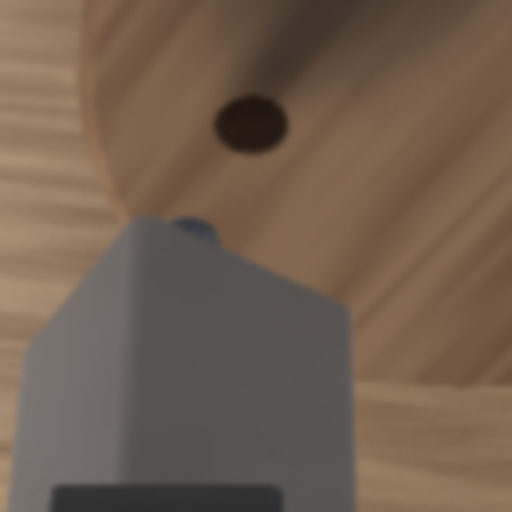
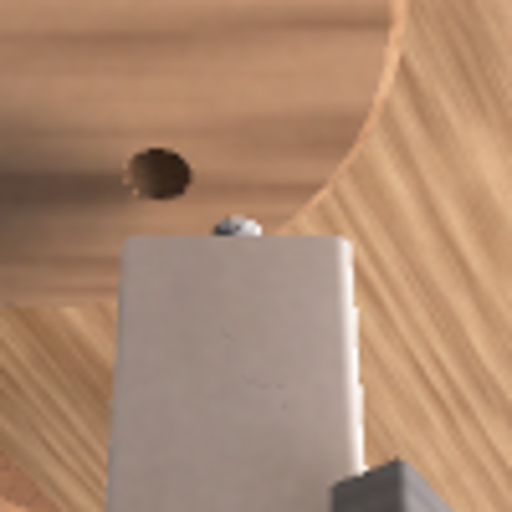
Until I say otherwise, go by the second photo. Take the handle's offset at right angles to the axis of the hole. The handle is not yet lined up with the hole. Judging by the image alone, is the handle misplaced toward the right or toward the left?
Toward the right
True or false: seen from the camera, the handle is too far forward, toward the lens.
False
